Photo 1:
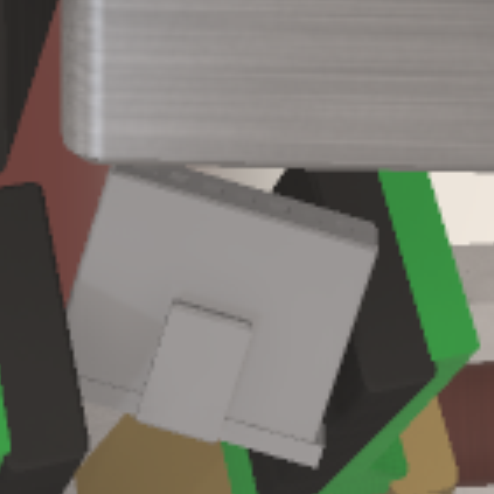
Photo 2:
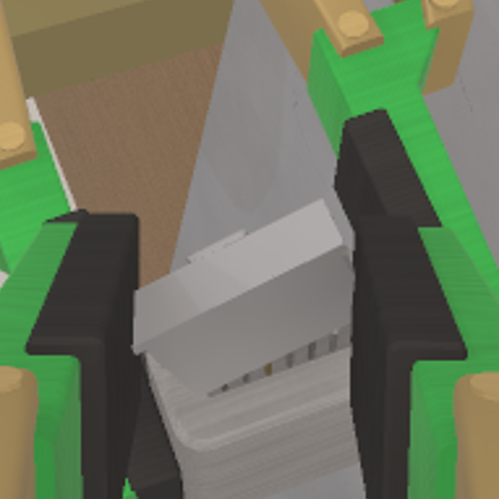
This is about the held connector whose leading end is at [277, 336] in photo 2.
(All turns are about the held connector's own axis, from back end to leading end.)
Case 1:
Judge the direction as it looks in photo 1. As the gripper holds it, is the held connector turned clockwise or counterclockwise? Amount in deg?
21.8° clockwise
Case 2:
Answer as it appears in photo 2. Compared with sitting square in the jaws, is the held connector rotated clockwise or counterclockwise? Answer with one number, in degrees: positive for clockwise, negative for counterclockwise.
-21.8
